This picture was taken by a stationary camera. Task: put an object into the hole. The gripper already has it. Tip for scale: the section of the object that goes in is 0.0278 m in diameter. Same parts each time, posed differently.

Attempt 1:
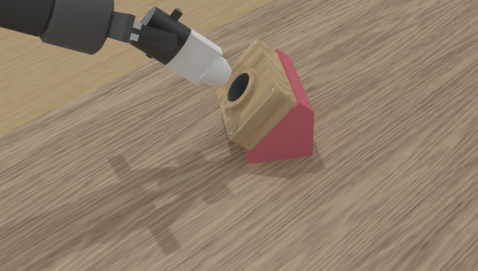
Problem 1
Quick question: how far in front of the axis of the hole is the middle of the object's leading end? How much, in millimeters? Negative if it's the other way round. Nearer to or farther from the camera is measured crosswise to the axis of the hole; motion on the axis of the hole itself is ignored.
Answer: 13.4

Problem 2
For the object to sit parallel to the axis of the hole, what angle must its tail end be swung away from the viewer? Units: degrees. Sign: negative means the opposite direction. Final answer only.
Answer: -3

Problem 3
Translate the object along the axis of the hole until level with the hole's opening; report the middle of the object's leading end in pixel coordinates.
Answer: (244, 89)

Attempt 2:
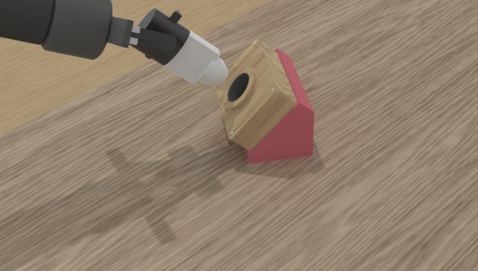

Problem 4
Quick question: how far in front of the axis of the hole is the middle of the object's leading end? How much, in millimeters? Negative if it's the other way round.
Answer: 0.0

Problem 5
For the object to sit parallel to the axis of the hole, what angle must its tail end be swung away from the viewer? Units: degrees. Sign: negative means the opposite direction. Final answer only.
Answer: 0

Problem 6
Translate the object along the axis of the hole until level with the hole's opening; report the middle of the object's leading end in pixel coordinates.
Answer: (238, 87)

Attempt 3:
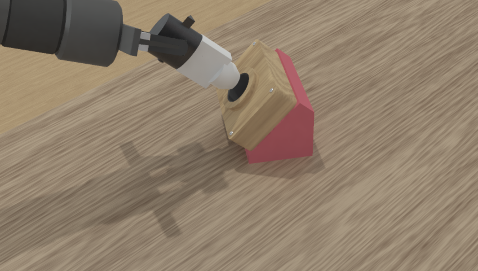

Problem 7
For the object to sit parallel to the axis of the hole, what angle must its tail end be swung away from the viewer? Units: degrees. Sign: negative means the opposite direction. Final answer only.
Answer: 0

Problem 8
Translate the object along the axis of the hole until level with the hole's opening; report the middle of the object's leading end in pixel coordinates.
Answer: (239, 84)

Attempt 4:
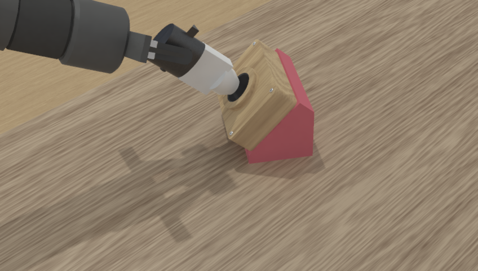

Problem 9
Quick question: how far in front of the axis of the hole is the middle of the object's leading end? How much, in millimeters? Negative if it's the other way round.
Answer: -5.6

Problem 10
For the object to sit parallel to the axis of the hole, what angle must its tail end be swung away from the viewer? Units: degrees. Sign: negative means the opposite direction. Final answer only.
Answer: 8

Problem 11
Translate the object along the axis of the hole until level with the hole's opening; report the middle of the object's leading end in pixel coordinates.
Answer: (234, 87)

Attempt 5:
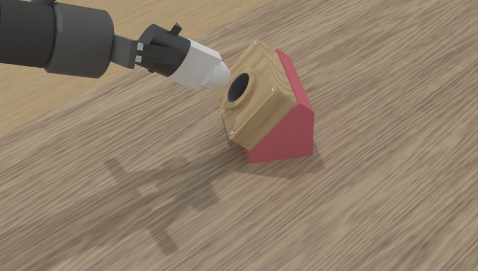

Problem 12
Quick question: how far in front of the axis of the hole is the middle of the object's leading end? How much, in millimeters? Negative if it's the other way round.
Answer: 0.3

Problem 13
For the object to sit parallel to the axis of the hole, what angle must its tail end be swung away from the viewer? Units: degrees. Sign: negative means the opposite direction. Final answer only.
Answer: 8

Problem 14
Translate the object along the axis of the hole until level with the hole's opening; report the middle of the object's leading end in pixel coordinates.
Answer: (238, 87)

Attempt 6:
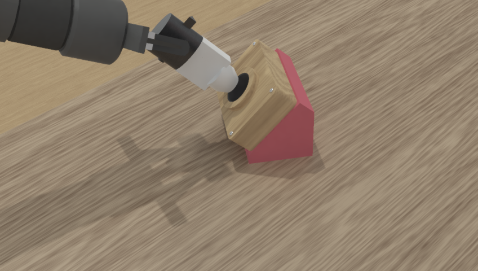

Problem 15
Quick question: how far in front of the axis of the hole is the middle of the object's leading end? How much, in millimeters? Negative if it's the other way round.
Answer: -8.9

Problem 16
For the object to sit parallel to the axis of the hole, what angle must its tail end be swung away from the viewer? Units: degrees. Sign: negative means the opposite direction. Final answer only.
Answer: -2

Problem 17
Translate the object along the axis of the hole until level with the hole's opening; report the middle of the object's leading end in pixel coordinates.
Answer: (234, 85)

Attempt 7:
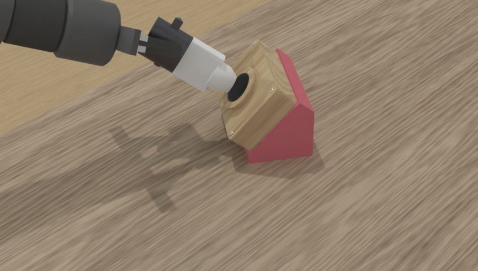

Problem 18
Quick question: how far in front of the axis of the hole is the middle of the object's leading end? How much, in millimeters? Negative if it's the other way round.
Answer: -5.9

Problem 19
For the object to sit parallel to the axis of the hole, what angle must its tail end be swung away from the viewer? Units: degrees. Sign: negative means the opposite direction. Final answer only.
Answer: -18

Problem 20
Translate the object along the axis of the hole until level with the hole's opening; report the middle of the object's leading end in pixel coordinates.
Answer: (235, 86)

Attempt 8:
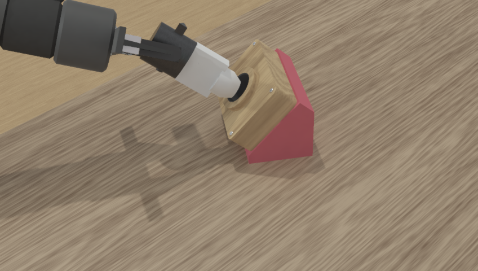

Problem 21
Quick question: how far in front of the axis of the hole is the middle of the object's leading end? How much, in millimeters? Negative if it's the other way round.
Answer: 4.0

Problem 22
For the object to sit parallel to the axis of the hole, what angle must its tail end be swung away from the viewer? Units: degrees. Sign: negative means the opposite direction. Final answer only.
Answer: -13

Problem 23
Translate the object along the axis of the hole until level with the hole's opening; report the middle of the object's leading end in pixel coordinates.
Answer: (237, 91)
